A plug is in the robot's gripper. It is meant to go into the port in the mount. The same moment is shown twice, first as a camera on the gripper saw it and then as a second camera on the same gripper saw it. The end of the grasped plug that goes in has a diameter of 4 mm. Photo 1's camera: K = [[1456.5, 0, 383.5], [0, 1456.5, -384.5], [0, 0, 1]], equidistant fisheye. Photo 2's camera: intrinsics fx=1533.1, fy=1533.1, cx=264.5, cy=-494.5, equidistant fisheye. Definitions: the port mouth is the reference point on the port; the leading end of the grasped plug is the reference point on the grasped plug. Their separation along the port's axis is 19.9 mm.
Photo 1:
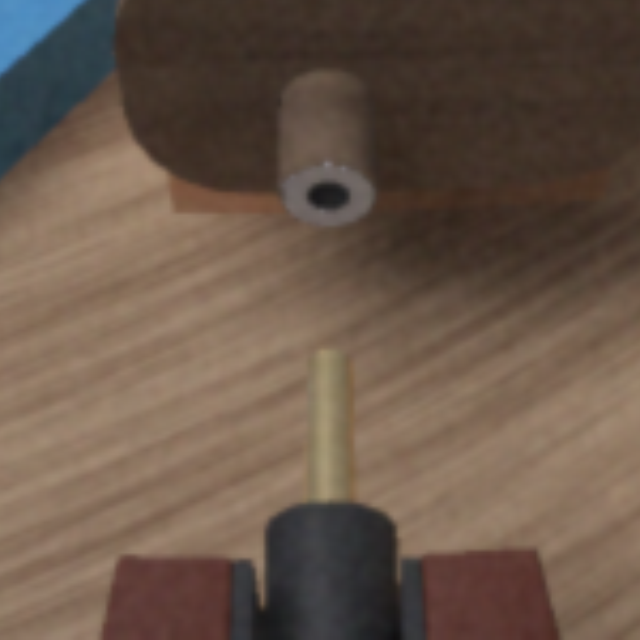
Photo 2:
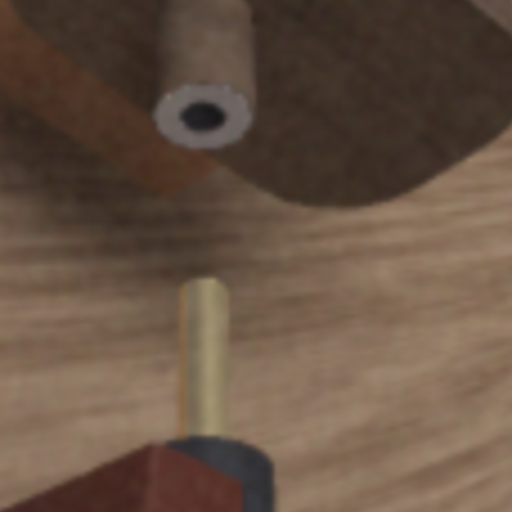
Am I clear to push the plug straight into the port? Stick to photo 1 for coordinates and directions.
Yes. It's lined up and straight, so slide it straight in.
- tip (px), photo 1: (329, 358)
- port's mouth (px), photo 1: (328, 196)
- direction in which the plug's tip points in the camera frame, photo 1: [-0.03, -0.41, 0.91]
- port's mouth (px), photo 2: (203, 117)
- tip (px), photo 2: (203, 287)
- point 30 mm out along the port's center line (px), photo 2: (204, 386)
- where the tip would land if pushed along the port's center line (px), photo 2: (202, 117)
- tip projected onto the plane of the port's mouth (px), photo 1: (328, 196)
